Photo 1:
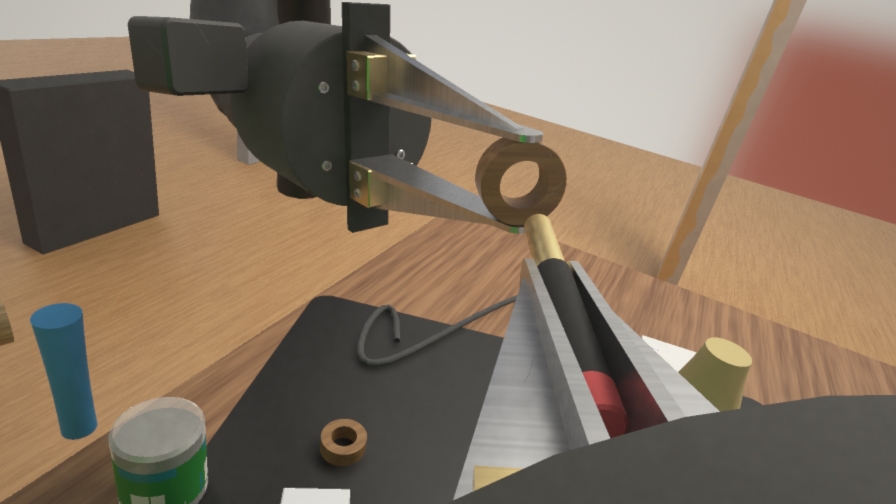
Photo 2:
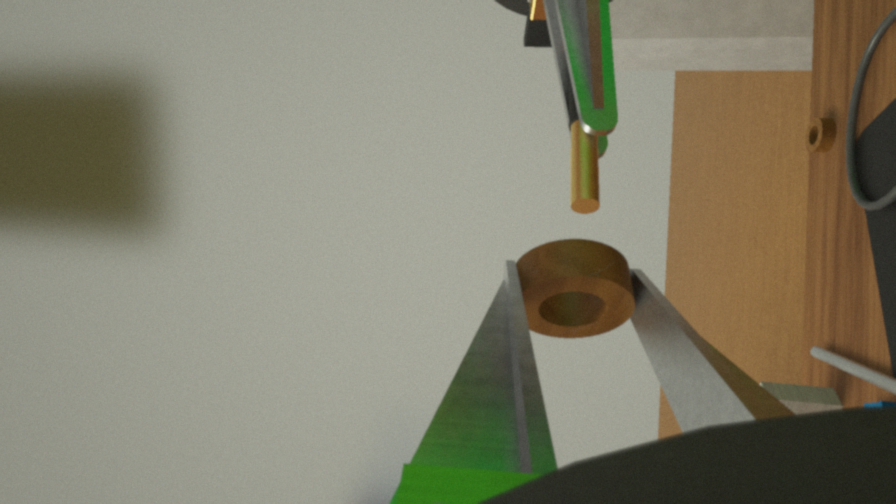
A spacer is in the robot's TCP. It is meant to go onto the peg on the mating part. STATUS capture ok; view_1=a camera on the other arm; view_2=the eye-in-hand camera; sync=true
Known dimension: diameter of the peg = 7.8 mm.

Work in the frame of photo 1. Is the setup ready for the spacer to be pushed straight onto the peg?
Not yet. Tilt the spacer's back end 9° right, pivoting on its leading end. Shift the spacer 5.1 mm farther from the camera. Then push it straight on.
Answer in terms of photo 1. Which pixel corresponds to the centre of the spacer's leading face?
(524, 185)
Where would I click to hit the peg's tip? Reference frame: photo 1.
(537, 226)
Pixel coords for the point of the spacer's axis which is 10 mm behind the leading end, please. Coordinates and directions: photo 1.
(516, 176)
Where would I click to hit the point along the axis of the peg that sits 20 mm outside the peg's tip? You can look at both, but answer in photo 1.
(530, 201)
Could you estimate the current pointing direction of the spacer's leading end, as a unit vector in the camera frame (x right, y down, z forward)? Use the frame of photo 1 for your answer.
[0.13, 0.43, -0.89]
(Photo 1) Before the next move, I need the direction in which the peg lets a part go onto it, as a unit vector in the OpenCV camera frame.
[-0.02, 0.45, -0.89]
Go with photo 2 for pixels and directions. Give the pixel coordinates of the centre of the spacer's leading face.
(569, 273)
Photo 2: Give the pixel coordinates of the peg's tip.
(585, 206)
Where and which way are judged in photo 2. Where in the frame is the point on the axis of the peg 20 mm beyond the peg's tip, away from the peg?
(586, 270)
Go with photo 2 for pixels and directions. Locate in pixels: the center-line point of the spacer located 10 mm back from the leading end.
(572, 307)
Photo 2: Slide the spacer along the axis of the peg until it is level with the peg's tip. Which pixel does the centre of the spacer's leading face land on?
(569, 200)
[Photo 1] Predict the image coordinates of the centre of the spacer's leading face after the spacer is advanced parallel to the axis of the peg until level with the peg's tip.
(532, 211)
